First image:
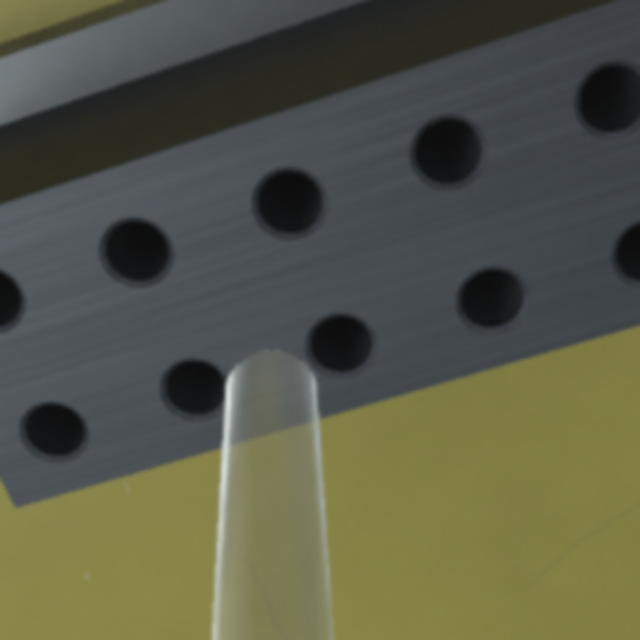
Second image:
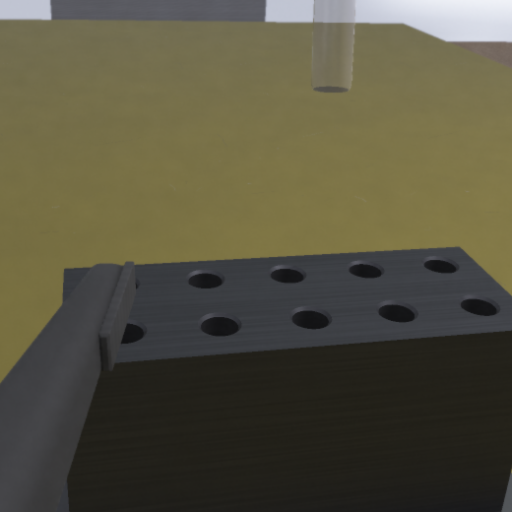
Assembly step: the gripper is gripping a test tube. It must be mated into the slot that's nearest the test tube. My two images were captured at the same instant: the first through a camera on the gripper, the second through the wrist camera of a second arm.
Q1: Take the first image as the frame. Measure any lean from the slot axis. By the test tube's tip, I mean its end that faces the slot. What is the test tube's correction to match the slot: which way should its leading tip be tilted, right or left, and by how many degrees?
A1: Right, 3 degrees
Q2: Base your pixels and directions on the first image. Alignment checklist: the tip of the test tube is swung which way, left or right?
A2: left
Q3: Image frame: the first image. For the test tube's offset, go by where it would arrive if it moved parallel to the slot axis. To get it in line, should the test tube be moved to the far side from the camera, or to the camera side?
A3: To the far side from the camera, 1 mm.
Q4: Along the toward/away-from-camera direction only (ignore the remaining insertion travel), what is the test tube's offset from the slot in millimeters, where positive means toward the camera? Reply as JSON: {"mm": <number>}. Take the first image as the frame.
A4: {"mm": 1}
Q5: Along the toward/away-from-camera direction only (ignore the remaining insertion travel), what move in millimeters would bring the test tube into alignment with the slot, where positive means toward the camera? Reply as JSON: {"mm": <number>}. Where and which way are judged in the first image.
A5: {"mm": -1}
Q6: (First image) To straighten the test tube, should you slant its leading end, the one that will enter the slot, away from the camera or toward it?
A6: away
